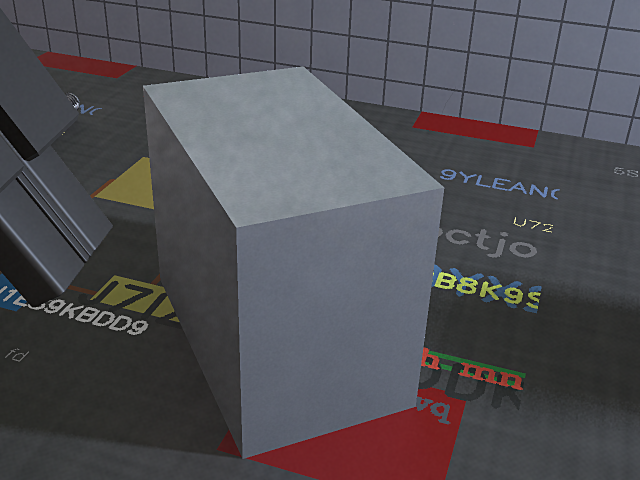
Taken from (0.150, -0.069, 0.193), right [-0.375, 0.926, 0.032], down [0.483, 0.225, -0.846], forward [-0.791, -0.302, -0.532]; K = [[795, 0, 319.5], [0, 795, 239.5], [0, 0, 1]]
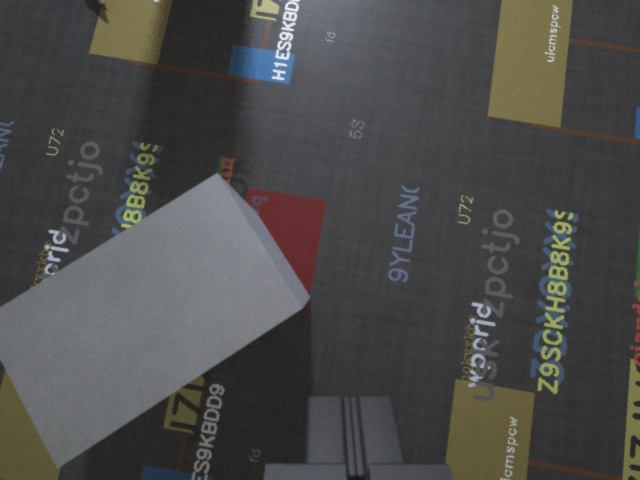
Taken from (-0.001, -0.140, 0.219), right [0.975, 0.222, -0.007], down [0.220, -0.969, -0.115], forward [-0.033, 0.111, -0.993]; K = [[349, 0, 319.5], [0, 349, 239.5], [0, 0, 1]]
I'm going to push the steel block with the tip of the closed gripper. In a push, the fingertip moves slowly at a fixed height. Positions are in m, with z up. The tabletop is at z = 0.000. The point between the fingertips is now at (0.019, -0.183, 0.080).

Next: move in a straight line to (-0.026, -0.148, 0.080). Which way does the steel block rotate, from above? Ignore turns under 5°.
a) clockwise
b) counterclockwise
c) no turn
b

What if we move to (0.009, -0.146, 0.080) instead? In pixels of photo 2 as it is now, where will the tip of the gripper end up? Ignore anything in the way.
(343, 303)

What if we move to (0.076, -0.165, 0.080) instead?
(506, 392)

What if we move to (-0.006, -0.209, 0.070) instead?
(271, 447)

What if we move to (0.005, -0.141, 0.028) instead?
(332, 285)
